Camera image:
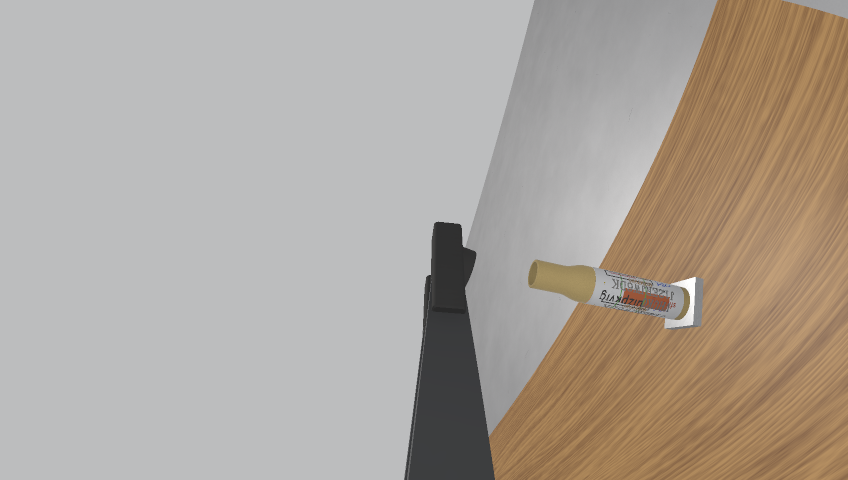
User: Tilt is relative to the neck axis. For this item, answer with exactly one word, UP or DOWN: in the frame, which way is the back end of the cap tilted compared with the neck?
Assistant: UP

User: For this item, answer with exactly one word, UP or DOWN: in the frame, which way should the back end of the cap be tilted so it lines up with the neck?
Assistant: DOWN

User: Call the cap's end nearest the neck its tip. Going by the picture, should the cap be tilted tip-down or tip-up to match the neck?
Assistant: tip-up

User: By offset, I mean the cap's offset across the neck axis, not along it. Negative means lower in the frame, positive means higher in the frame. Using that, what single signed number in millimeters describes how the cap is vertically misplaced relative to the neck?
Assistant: -4.9 mm
